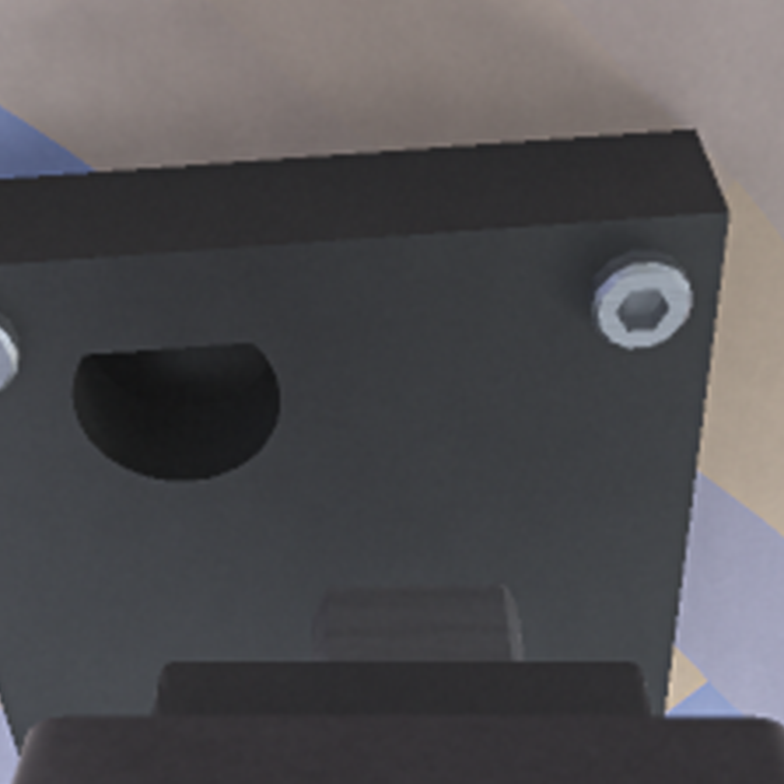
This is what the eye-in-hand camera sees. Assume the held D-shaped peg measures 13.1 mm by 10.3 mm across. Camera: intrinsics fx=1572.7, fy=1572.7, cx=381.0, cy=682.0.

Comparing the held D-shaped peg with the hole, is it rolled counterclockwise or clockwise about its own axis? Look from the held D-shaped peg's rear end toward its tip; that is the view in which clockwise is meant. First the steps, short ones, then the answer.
Across its tip, its midline runs from x=312, y=631 to x=517, y=626
Matched to the hole, that would run from x=312, y=634 to x=518, y=623
So it's rolled about 3° clockwise
=> Clockwise
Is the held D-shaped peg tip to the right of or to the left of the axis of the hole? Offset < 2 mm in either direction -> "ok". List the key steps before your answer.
Tip at x=415, y=629, hole at x=177, y=400
Gap along the axis ≈ 18.0 mm
Pushed straight in, it lands at x=395, y=451
Its miss has a component of 216.8 px right
Scale that way ≈ 14.36 px/mm
Offset = 216.8 / 14.36 = 15.1 mm
=> Right
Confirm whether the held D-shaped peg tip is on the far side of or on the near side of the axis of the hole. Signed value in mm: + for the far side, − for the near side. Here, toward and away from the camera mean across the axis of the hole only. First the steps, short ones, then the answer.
Tip at x=415, y=629, hole at x=177, y=400
Gap along the axis ≈ 18.0 mm
Pushed straight in, it lands at x=395, y=451
Its miss has a component of 55.9 px to the far side
Scale that way ≈ 11.57 px/mm
Offset = 55.9 / 11.57 = 4.8 mm
=> 4.8
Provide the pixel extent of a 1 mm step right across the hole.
14.7
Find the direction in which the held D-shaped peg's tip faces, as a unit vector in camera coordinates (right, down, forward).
[-0.03, -0.72, 0.70]
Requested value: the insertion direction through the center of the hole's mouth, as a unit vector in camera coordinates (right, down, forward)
[-0.06, -0.72, 0.69]
